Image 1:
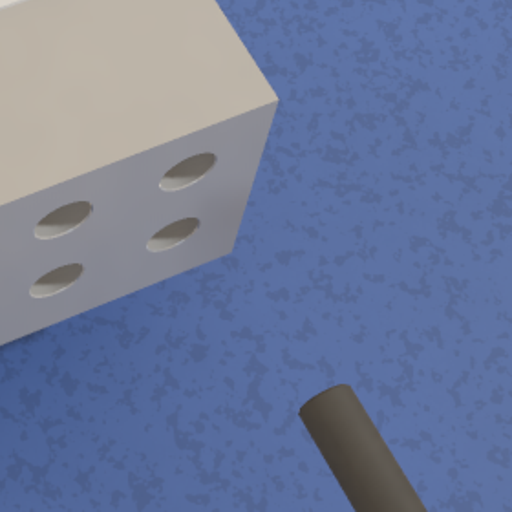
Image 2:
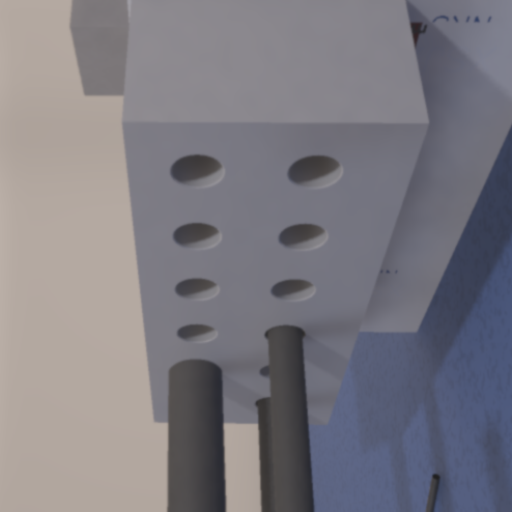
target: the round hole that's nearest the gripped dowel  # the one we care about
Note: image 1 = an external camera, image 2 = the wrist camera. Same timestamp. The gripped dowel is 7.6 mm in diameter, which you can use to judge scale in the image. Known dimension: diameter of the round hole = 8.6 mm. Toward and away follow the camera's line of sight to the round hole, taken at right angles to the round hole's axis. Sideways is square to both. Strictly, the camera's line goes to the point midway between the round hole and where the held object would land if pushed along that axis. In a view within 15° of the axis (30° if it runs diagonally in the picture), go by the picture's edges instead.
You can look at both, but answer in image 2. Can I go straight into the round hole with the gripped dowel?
Yes. It's lined up and straight, so guide it straight in.
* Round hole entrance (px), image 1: (188, 172)
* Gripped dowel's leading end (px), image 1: (322, 397)
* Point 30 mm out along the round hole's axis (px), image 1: (298, 360)
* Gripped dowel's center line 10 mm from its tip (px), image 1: (366, 470)
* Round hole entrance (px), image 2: (197, 171)
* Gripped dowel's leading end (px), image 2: (195, 370)
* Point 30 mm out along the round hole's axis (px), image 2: (195, 335)
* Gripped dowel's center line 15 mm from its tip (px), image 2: (196, 475)
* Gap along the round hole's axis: 3.55 cm
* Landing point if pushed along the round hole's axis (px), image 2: (197, 170)
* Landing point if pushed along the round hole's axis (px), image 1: (190, 171)
